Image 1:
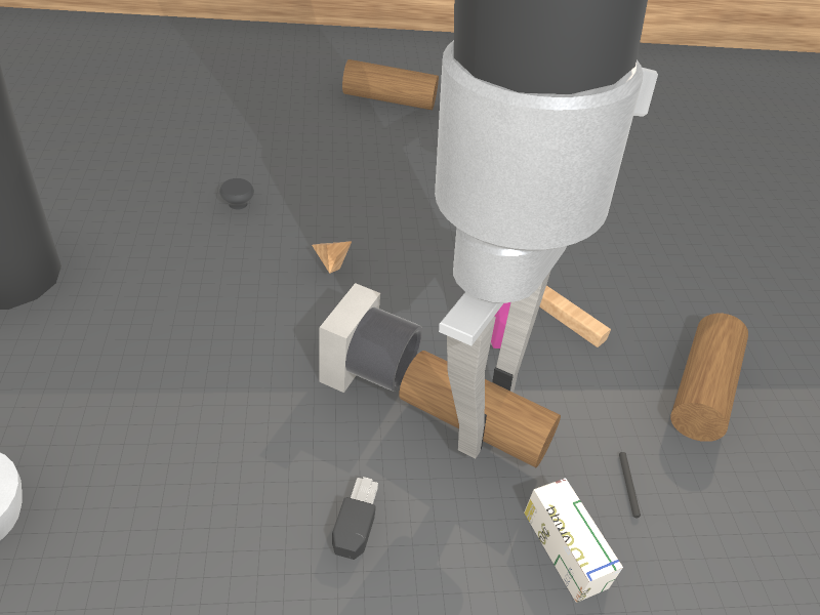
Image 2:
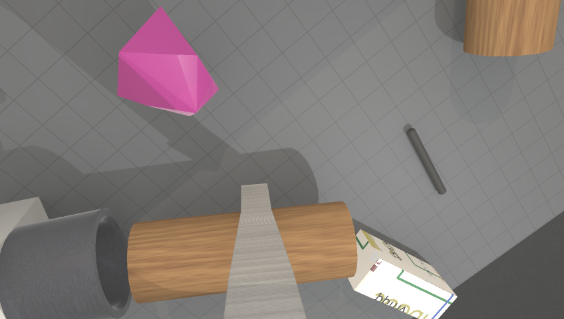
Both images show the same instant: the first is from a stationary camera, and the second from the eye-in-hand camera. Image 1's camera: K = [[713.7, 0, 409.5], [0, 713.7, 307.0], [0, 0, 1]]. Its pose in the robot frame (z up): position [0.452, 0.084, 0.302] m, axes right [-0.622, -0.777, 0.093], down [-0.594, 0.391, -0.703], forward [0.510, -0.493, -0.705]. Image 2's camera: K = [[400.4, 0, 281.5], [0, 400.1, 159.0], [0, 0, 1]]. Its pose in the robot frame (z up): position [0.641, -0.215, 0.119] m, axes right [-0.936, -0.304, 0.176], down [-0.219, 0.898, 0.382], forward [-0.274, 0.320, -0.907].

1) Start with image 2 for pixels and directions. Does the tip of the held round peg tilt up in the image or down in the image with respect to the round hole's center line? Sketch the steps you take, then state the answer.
Tip at (138, 261)
50 mm back along its center line: (261, 248)
If it were straight, that would be at (259, 235)
The difference has a component of 13.1 px down in the image
At about 2.43 px/mm, that's 13.1 / 2.43 = 5.4 mm
Its rear end leans asin(5.4 / 50) = 6° that way, so its tip points up in the image
Answer: up

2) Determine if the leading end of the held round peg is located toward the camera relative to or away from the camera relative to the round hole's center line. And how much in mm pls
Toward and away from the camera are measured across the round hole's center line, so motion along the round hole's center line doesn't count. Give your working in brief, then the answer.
Image 2: tip at (138, 261), round hole at (114, 261)
Image 1: tip at (413, 375), round hole at (407, 358)
Let g be the gap along the axis, d the offset away from image 2's camera, and s the offset downward in image 2
s ≈ 2.1 mm
In image 2 it looks 8.7 mm out along the axis: 0.95 g + 0.32 d = 8.7
In image 1 it looks 7.6 mm across the axis (down is positive): 0.96 d + 0.29 s = 7.6
Solving: g = 6.7 mm, d = 7.3 mm
Answer: away, 7.3 mm

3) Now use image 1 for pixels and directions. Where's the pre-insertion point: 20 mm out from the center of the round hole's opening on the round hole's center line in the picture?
(438, 371)

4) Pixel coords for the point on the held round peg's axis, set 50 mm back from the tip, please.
(489, 412)

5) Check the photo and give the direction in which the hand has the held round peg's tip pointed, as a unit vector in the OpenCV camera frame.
[-0.86, -0.39, 0.34]

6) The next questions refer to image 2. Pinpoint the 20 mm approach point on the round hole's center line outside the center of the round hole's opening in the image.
(166, 250)

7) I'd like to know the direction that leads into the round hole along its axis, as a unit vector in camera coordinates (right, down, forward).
[-0.97, 0.20, -0.11]

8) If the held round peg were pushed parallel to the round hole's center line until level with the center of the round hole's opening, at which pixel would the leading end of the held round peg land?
(121, 265)

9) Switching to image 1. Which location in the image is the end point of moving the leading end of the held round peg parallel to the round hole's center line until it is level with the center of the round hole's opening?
(403, 370)

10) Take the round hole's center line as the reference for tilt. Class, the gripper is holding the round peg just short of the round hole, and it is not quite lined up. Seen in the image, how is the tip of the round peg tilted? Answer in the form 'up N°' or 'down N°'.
up 3°

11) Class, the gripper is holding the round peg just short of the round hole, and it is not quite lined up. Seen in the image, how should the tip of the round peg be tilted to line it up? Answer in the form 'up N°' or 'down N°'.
down 3°
